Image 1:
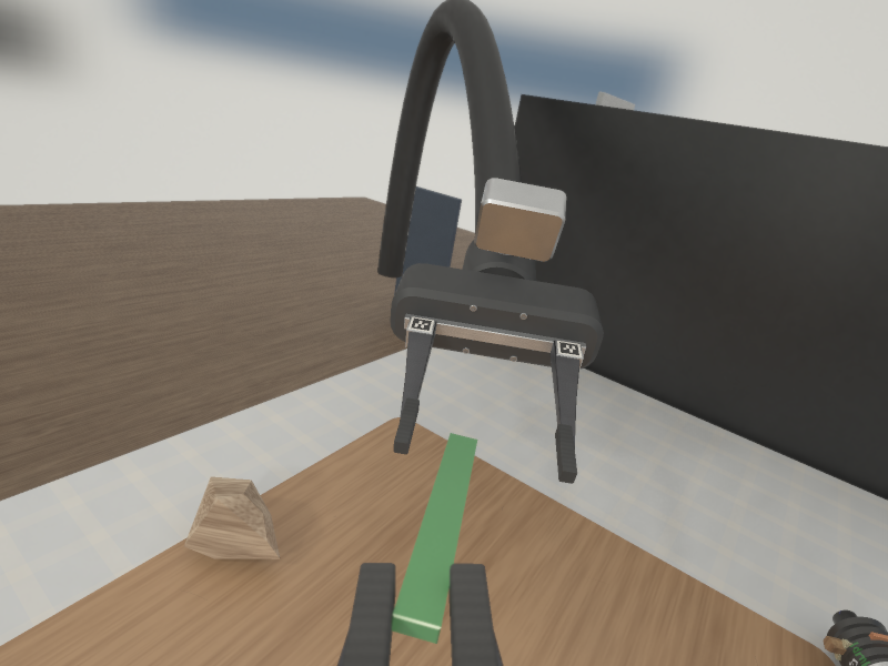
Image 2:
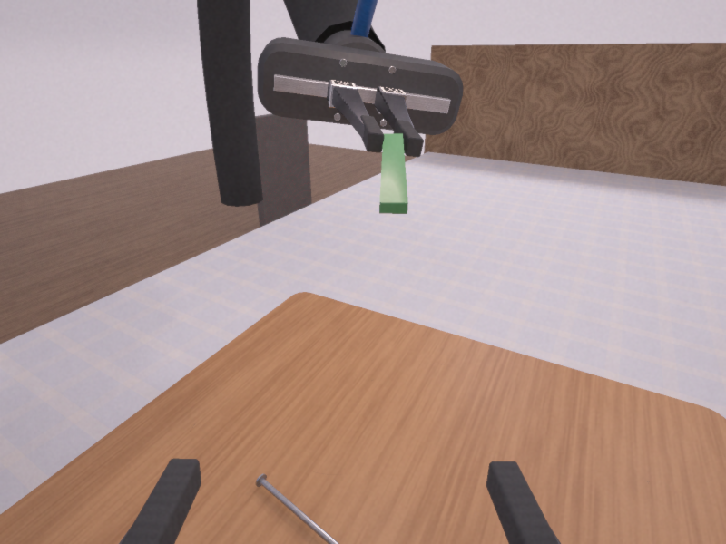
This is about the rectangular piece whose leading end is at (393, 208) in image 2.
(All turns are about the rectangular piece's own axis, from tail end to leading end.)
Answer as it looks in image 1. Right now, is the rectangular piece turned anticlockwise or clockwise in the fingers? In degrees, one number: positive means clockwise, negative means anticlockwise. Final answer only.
9

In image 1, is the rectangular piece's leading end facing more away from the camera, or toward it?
Away

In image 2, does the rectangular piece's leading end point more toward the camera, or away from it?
Toward

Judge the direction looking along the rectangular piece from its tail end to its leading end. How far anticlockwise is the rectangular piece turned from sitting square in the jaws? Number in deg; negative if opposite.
-9

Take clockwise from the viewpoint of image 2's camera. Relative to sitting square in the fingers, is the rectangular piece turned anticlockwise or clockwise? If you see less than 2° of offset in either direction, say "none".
Anticlockwise
